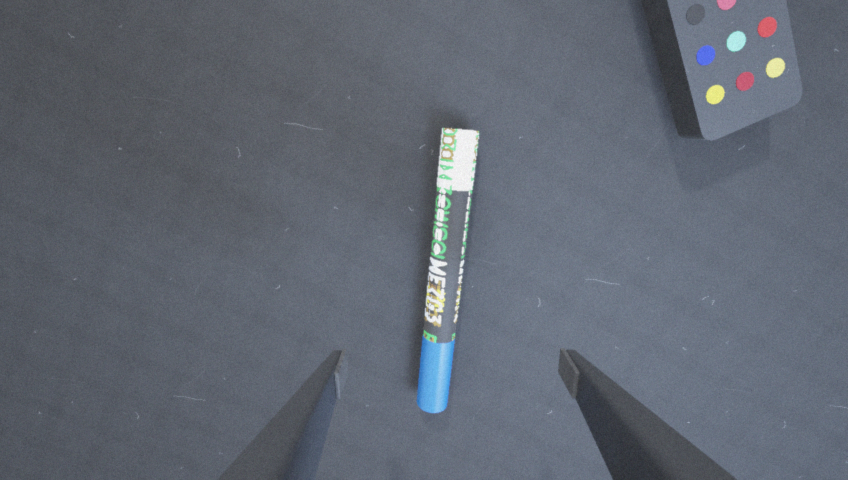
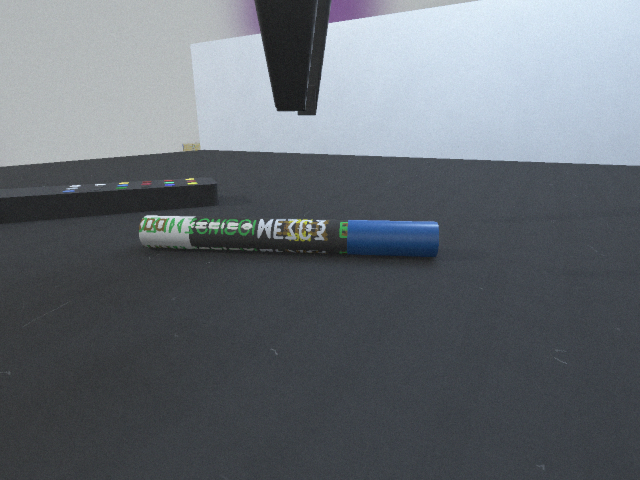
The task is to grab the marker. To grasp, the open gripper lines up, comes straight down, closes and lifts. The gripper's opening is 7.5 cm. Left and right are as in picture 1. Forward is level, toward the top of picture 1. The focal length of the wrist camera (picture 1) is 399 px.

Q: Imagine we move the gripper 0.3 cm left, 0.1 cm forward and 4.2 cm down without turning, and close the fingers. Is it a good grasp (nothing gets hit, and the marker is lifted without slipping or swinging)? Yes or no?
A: No

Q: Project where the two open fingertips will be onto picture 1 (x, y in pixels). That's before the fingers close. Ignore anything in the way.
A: (358, 307) and (523, 306)
